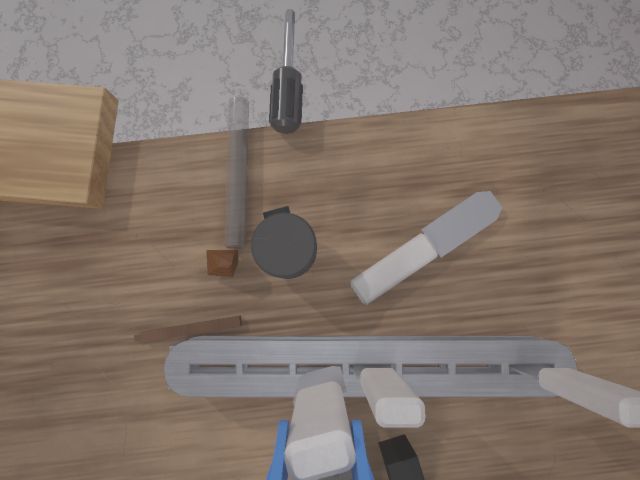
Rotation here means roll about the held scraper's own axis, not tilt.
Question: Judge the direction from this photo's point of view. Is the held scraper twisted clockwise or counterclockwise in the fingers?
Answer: Counterclockwise
